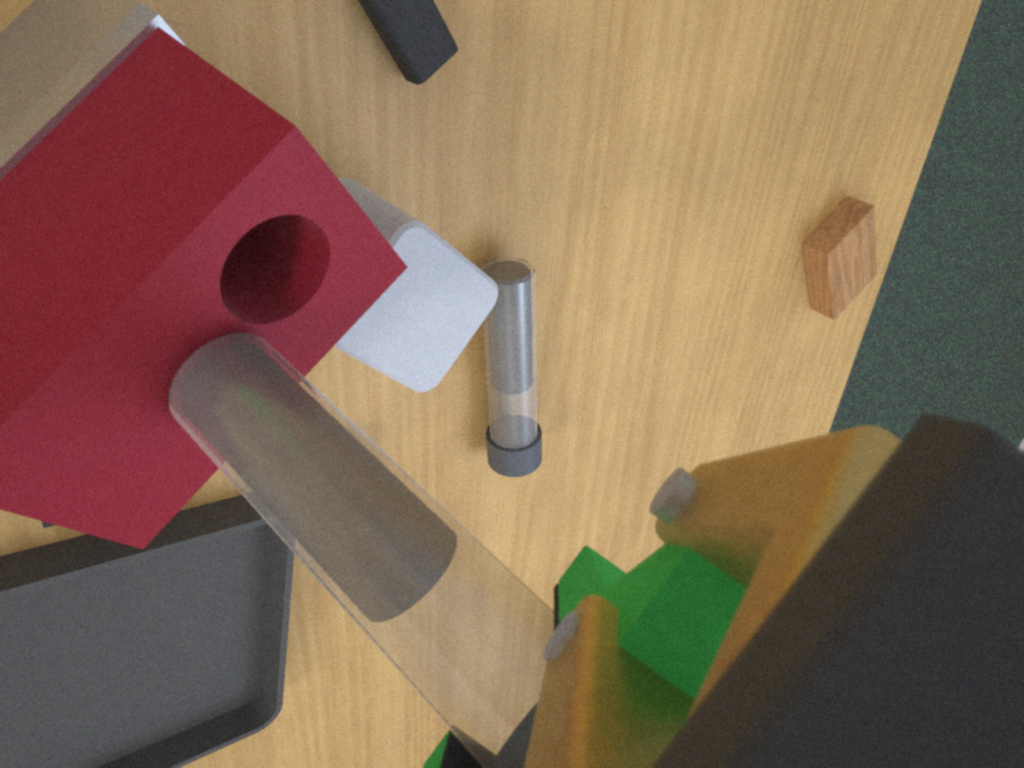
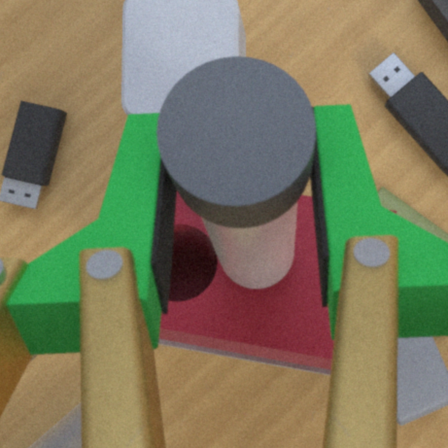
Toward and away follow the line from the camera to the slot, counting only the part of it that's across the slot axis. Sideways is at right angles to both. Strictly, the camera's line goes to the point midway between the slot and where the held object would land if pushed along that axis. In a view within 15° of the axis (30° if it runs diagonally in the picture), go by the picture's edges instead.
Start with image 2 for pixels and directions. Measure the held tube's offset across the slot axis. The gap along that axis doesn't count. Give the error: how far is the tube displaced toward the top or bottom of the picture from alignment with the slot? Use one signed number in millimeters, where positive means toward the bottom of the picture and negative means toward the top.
-2.3 mm
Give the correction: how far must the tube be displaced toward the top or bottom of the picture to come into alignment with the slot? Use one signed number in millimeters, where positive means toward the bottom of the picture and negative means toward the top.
+2.3 mm
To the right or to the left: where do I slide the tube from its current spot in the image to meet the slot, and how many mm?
To the left, 19.6 mm
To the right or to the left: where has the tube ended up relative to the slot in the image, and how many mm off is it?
To the right, 19.6 mm
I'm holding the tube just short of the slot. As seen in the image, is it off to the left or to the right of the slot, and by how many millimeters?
To the right, 19.6 mm
